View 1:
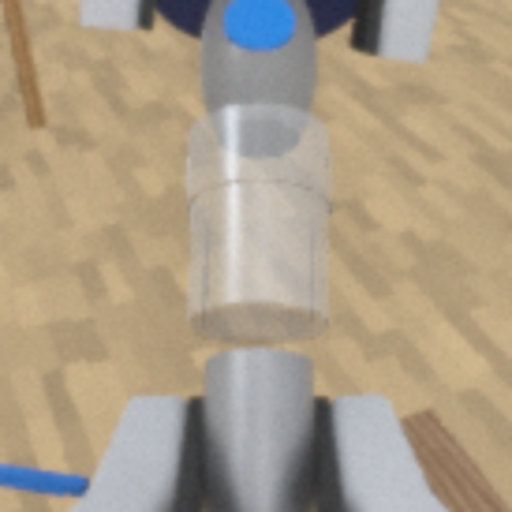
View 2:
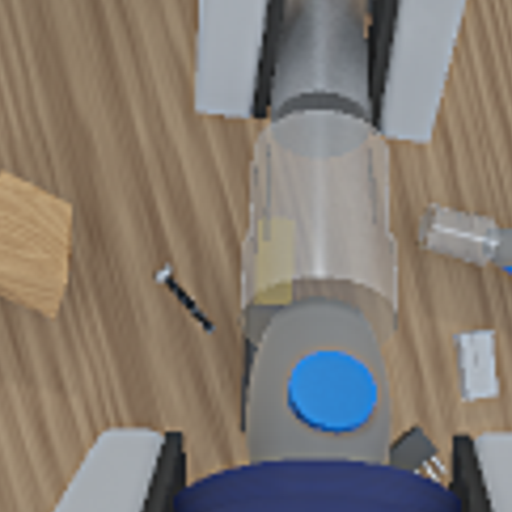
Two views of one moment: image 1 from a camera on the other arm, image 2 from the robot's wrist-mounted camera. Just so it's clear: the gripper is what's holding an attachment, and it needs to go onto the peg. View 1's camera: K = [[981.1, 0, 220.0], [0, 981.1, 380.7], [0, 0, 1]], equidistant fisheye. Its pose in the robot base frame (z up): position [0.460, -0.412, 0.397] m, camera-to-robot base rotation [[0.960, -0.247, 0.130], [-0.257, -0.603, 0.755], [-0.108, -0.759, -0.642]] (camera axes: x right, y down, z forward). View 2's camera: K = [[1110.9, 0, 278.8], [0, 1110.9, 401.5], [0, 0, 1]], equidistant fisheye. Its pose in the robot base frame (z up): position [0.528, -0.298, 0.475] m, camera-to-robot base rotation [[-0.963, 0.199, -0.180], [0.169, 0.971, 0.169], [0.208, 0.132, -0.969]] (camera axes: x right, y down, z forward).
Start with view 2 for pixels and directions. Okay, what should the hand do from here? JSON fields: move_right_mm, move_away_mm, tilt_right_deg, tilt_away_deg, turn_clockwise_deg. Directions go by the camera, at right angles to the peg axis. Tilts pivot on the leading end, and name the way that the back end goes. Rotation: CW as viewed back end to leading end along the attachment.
{"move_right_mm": 0.0, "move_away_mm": -0.1, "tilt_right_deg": 0, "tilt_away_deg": 0, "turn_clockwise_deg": 0}
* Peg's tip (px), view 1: (259, 364)
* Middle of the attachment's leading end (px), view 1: (259, 326)
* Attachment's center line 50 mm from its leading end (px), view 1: (258, 31)
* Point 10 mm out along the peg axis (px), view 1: (259, 296)
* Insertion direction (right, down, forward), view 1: [-0.01, 0.97, -0.25]
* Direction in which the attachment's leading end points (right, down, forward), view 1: [-0.01, 0.97, -0.25]
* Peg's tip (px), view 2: (320, 126)
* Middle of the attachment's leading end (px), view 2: (320, 153)
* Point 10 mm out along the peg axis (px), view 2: (320, 176)
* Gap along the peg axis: 5.5 mm
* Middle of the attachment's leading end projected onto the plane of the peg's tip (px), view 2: (320, 126)
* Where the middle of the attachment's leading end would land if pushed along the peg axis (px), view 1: (259, 364)
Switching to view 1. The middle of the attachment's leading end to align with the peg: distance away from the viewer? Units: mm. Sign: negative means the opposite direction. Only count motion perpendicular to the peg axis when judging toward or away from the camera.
-0.1
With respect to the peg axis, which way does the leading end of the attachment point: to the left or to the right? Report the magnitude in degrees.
0 degrees
